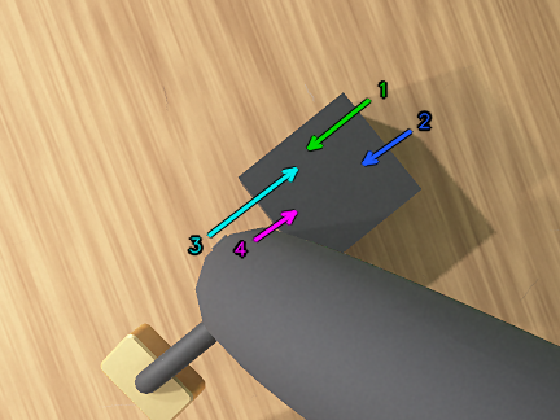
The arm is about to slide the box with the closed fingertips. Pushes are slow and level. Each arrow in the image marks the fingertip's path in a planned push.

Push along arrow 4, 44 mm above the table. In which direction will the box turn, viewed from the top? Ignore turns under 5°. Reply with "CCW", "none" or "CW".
none
